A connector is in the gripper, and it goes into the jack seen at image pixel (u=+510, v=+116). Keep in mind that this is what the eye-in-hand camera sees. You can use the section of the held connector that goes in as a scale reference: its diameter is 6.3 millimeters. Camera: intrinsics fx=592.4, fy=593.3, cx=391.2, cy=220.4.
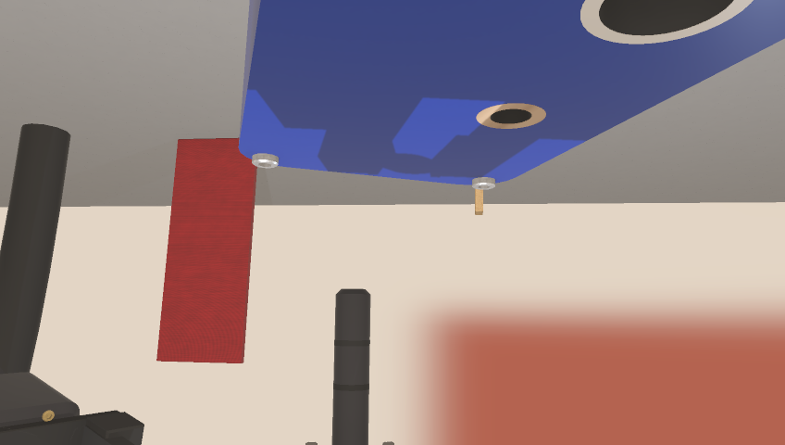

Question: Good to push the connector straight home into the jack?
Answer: No. Tilt the connector's back end 2° nearer to the camera, pivoting on its tip. Shift the connector 26.5 mm to the right and 16.4 mm nearer to the camera. Then slide it straight in.
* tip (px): [353, 289]
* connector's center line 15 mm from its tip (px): [351, 374]
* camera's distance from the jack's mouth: 9.9 cm
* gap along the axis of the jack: 26.7 mm
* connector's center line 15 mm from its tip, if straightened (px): [350, 374]
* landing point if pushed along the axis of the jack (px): [358, 148]
